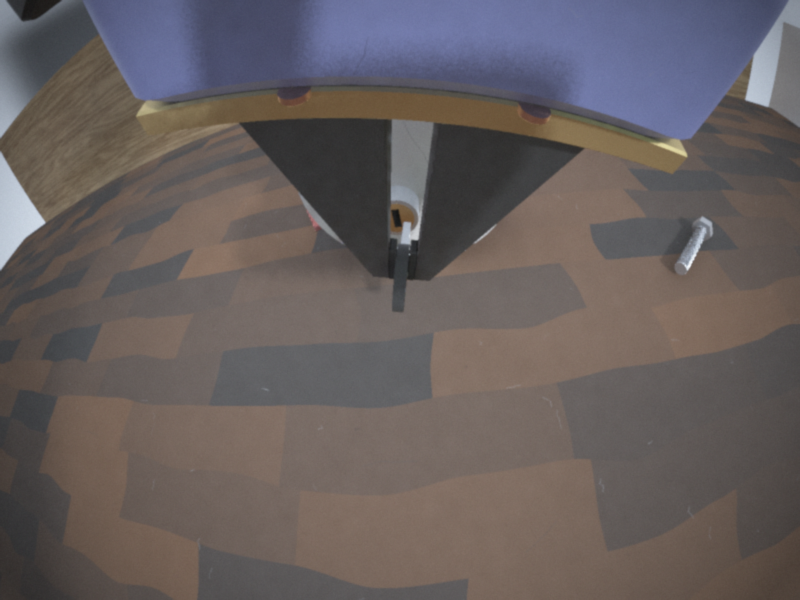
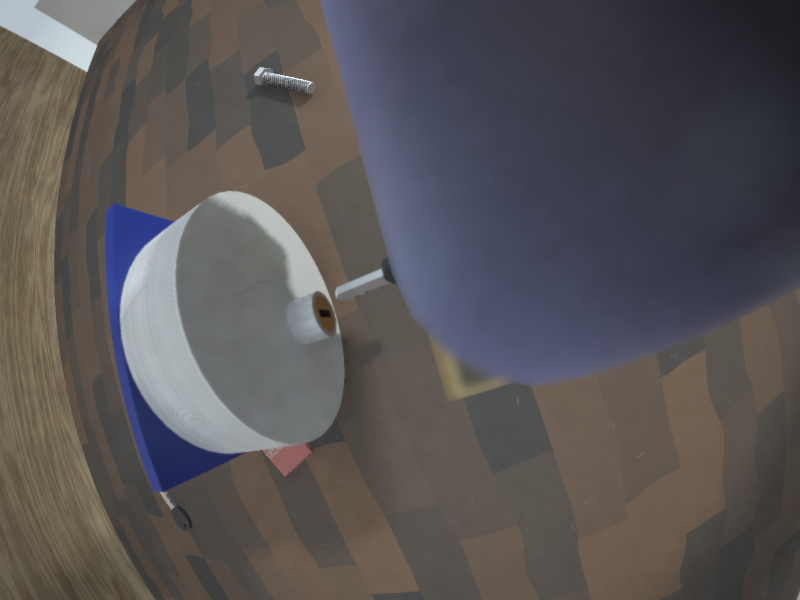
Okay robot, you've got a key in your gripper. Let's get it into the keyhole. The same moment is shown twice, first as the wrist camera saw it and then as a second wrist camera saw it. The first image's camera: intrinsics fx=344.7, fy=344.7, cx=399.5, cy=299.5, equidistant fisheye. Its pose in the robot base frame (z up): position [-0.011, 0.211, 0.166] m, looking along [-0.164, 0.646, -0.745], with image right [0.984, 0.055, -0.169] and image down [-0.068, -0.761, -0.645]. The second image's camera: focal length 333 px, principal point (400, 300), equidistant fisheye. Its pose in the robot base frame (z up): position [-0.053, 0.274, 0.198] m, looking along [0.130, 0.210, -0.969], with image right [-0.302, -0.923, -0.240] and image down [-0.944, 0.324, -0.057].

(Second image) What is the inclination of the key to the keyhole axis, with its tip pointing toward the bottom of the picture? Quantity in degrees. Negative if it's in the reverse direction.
1

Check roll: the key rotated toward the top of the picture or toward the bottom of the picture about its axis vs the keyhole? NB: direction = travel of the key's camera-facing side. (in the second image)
up

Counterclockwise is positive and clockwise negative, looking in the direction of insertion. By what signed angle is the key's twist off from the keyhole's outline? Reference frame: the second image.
-12°

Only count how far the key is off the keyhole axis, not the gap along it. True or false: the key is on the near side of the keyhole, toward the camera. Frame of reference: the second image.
False

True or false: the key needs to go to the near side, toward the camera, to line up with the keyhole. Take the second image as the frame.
True

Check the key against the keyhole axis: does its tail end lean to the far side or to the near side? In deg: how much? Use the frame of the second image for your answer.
7° to the near side

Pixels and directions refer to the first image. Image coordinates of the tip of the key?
(407, 228)

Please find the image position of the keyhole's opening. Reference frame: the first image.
(396, 218)

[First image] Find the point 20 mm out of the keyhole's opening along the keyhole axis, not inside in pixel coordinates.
(393, 249)

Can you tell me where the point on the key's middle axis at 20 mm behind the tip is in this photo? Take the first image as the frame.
(403, 256)

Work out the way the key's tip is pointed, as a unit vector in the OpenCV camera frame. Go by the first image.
[0.08, -0.67, 0.74]

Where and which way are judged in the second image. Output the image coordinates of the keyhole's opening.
(324, 313)

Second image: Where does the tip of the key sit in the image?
(337, 296)

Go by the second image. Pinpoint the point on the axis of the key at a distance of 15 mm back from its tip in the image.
(371, 282)

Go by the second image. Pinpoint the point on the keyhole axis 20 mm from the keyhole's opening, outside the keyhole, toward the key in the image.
(371, 296)

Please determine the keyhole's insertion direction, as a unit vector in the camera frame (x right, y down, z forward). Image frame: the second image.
[-0.92, 0.32, 0.21]

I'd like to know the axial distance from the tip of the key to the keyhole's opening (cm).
0.70

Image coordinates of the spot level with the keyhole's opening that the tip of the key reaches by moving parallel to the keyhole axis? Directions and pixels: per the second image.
(322, 302)

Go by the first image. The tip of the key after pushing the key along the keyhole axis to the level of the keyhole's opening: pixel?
(407, 217)

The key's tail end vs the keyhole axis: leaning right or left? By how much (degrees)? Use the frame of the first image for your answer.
2° left

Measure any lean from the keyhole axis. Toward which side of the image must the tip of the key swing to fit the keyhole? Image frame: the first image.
Left
